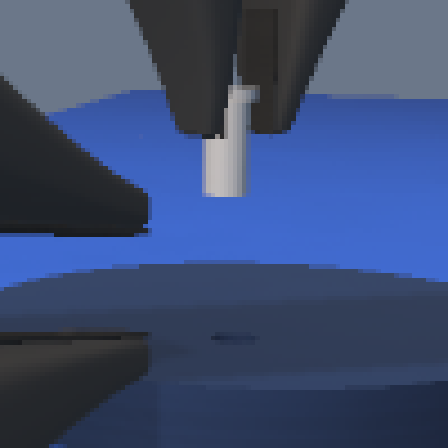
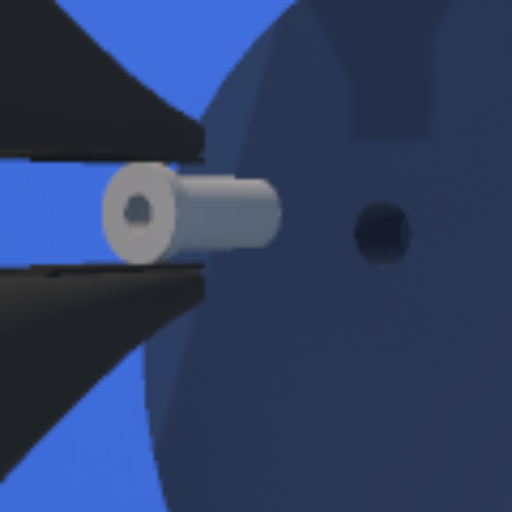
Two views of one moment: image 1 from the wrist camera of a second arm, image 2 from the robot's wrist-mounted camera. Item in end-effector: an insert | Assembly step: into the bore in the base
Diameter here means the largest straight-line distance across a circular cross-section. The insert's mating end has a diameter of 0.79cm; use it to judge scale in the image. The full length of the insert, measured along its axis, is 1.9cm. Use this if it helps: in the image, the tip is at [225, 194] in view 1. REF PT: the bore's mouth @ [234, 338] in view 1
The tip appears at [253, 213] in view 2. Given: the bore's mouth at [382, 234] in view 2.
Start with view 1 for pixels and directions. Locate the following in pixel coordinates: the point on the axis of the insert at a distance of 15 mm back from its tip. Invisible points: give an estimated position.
[227, 109]

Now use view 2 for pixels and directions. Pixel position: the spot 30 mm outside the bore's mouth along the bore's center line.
[232, 237]

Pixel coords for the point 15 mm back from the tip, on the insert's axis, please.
[162, 213]

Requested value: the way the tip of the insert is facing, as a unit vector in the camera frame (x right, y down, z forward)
[0.61, 0.00, 0.79]

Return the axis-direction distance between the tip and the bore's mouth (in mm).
26.6 mm

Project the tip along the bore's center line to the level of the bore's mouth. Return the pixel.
[383, 213]

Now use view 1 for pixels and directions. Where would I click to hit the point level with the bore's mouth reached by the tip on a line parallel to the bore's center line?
[222, 339]
